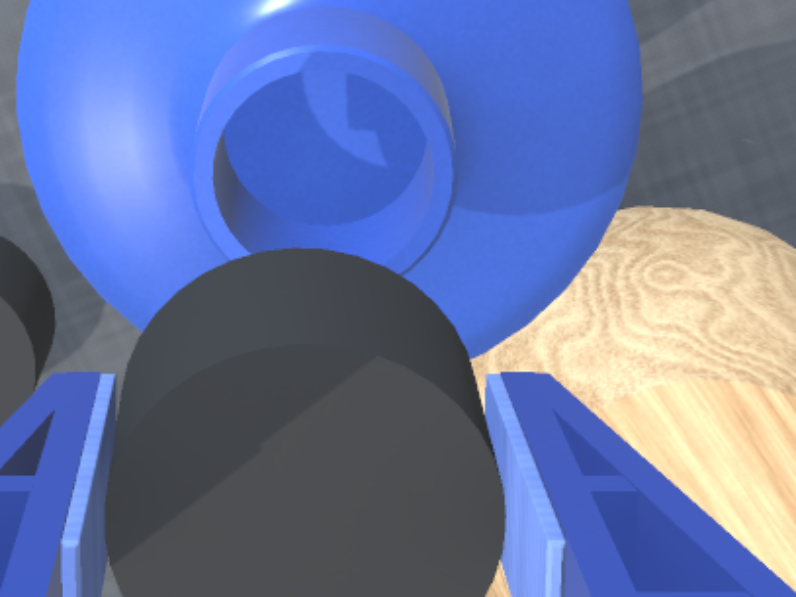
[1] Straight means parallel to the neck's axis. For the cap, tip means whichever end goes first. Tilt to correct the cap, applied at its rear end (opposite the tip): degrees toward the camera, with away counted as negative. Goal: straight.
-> 2°
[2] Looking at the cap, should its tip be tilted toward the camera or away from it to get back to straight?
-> away
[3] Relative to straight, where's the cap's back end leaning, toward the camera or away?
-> It's leaning away from the camera.
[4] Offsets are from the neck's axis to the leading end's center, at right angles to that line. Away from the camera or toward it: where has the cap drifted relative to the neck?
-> Away from it
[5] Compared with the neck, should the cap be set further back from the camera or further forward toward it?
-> Further forward
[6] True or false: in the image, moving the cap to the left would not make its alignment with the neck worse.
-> False
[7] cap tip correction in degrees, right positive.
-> 3
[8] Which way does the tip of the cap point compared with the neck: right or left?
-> Left
